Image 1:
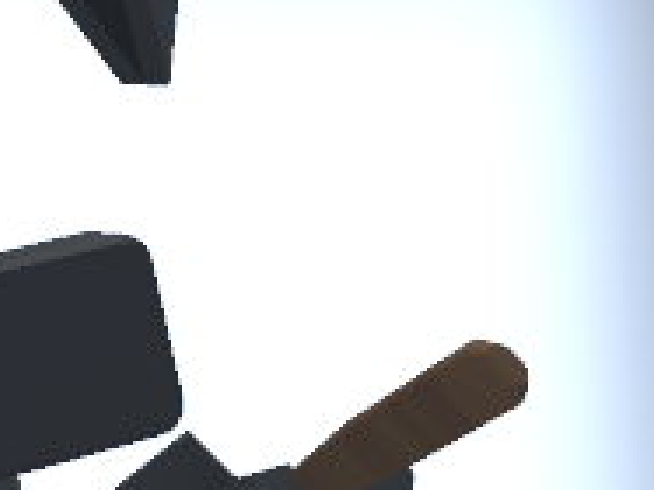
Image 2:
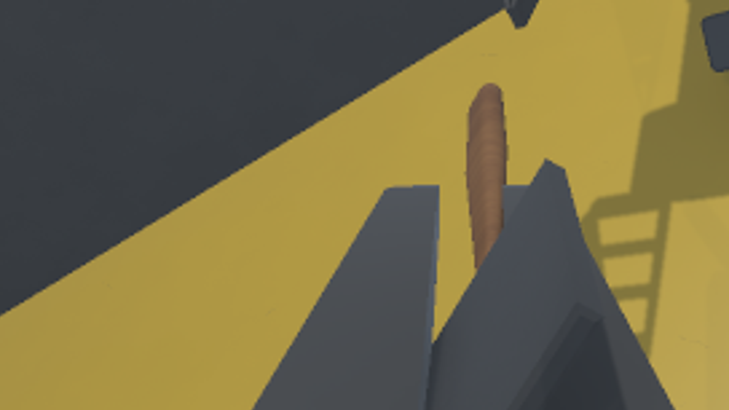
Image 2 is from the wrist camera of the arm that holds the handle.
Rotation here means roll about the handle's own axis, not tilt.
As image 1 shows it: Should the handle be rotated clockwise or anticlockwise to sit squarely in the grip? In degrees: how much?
29.7 degrees clockwise
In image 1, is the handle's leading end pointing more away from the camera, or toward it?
toward
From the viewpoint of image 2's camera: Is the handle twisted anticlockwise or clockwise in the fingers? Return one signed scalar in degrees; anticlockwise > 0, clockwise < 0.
-29.7
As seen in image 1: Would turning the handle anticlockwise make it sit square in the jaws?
no
